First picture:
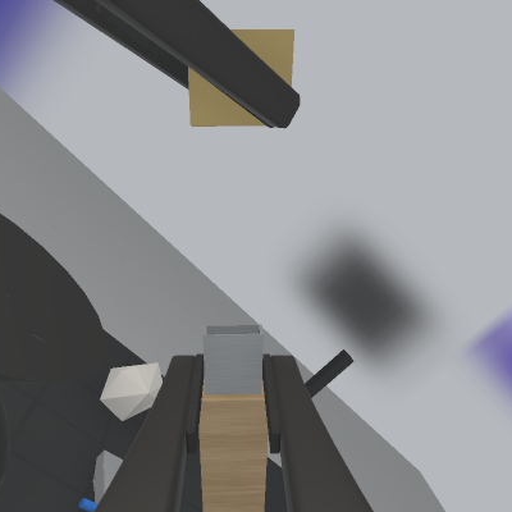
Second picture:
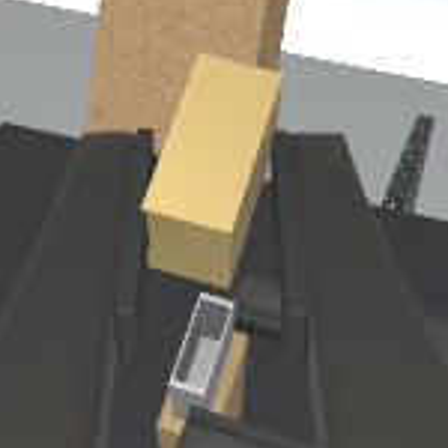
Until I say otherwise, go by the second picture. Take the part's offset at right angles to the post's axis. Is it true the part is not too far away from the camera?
No
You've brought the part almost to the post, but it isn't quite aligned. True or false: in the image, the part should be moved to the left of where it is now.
True
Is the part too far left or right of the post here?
right
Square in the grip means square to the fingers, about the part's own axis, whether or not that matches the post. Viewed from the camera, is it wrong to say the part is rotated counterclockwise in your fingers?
Yes
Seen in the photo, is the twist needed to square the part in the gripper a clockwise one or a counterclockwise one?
It's a counterclockwise twist.
